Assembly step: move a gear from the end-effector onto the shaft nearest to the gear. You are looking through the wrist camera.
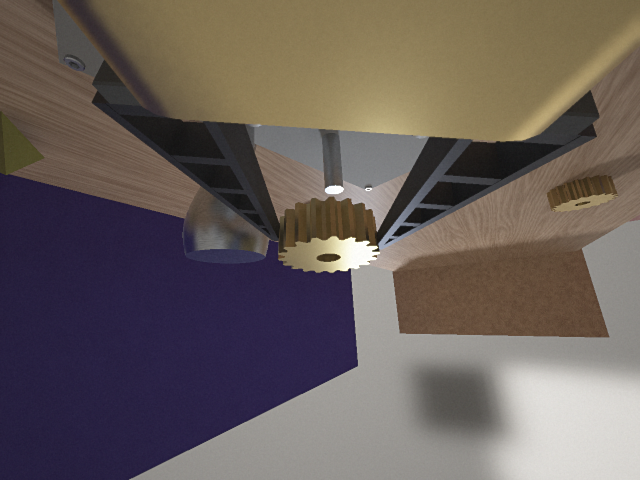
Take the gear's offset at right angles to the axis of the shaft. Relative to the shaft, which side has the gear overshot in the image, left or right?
Left

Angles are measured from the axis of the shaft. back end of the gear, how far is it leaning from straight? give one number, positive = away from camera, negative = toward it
-10°

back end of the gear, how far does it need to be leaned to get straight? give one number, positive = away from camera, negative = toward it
+10°

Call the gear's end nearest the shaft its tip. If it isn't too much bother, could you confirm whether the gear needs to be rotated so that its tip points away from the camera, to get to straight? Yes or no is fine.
No
